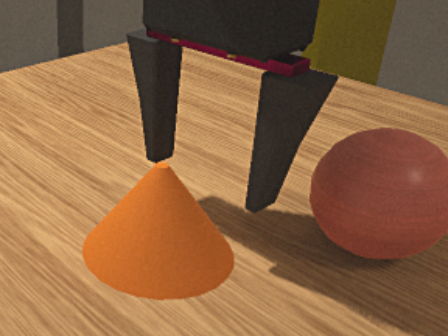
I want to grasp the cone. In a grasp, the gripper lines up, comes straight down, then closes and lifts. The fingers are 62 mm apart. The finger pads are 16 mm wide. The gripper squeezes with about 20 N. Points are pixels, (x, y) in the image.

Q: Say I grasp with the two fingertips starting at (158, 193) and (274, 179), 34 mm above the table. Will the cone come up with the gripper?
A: No.
